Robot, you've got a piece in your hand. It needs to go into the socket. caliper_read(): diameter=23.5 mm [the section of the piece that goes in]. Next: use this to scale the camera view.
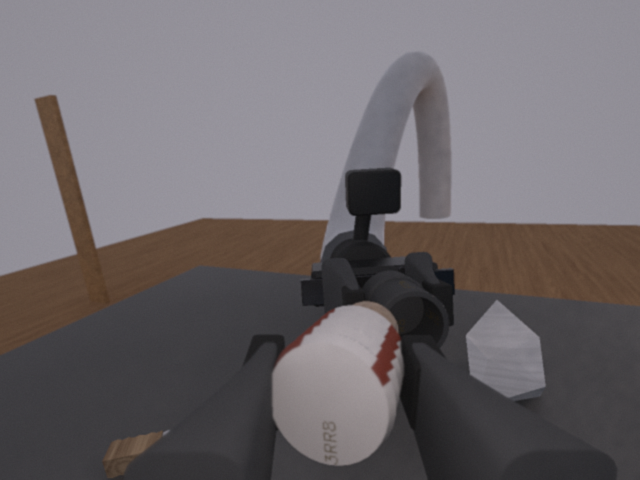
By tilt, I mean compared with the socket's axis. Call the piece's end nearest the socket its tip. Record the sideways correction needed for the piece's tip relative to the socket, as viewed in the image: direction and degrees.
Left, 19.5°
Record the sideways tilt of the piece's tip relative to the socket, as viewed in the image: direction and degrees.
Right, 19.5°
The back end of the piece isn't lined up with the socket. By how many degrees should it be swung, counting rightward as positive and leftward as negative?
+19.5°
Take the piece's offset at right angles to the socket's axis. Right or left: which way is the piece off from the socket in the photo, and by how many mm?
Left, 19 mm
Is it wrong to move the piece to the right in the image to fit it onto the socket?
No
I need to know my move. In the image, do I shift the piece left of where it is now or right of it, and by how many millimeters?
Right of it, 19 mm
